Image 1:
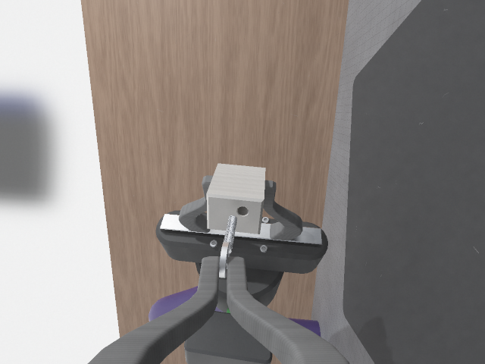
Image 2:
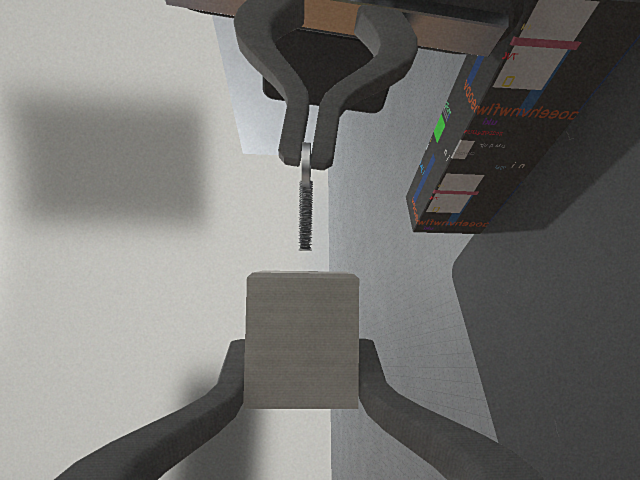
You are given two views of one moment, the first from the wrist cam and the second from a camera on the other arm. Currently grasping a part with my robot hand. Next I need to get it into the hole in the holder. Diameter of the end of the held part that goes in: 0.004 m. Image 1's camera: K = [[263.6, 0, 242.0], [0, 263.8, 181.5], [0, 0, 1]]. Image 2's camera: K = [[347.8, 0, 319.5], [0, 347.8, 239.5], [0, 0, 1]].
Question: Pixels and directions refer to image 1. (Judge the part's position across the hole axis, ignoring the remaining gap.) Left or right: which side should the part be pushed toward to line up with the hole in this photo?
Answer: right
